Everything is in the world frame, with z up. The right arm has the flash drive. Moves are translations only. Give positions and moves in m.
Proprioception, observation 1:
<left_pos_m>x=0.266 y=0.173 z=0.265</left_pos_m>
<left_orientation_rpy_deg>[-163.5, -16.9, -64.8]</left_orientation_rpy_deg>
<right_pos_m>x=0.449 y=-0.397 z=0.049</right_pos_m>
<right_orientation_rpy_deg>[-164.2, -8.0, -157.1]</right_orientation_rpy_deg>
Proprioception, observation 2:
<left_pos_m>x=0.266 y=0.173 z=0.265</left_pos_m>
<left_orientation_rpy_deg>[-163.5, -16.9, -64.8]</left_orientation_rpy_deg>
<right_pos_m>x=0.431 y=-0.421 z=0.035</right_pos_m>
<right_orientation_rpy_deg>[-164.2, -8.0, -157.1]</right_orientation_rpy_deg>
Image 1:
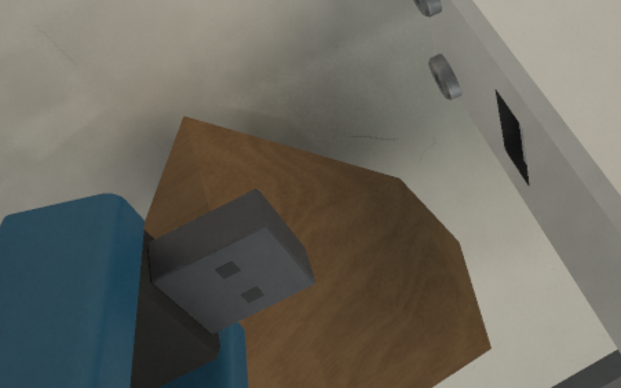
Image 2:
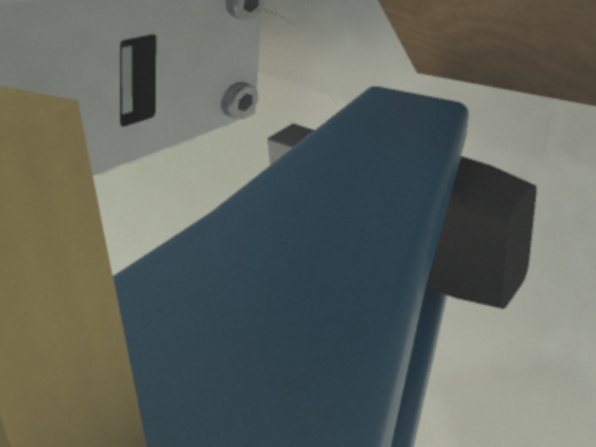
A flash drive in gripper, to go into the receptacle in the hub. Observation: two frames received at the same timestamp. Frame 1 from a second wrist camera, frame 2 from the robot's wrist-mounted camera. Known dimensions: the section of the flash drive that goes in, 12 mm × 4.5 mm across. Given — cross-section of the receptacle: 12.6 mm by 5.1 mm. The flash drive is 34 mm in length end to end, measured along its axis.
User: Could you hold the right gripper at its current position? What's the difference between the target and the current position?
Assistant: x=0.000 y=0.000 z=0.000

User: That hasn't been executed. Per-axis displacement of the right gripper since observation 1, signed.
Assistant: x=-0.018 y=-0.024 z=-0.014
